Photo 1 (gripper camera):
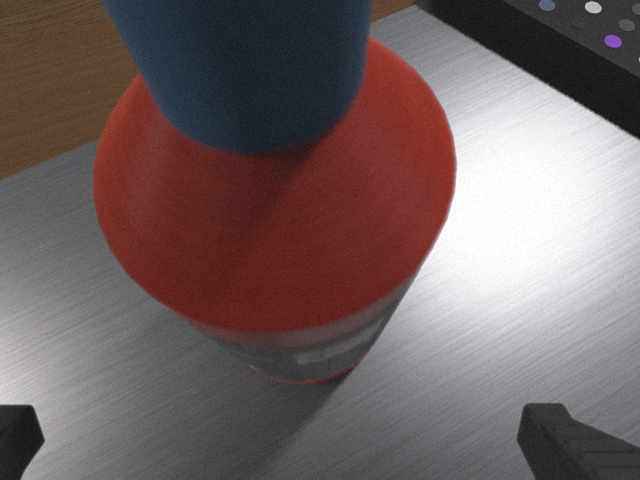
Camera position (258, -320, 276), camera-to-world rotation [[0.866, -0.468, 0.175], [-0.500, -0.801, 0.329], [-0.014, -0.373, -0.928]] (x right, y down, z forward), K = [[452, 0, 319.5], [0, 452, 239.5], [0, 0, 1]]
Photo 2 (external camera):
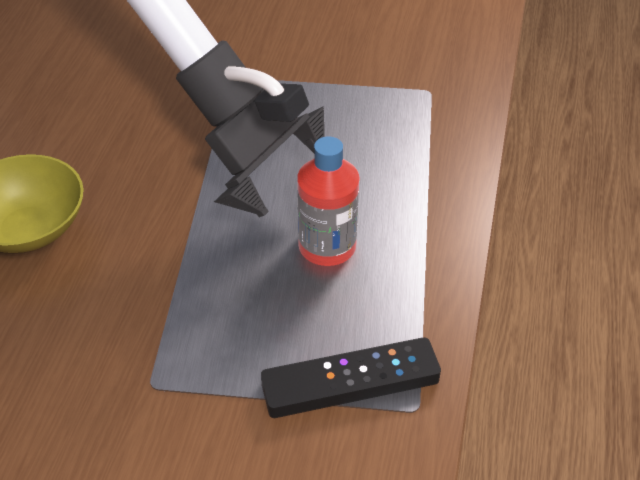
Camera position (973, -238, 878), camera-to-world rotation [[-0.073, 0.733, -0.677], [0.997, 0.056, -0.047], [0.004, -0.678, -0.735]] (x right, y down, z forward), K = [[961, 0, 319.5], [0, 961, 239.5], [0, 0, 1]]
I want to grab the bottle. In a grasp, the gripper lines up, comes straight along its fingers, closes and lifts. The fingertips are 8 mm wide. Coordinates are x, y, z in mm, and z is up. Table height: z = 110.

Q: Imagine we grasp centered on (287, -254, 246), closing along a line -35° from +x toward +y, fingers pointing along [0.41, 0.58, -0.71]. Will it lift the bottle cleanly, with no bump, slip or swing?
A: No
